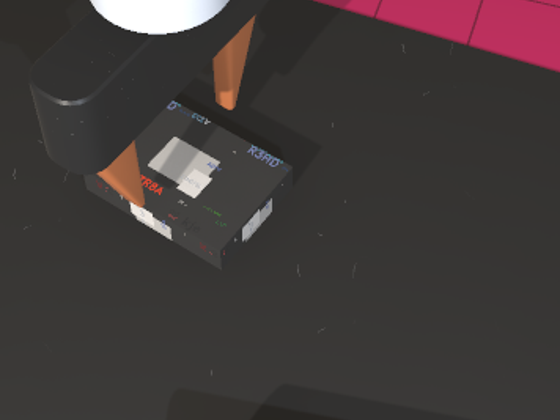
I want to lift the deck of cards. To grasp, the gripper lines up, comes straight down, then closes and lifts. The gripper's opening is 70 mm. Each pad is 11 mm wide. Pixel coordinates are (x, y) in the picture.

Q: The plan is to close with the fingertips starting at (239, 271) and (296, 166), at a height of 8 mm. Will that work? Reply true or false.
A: false
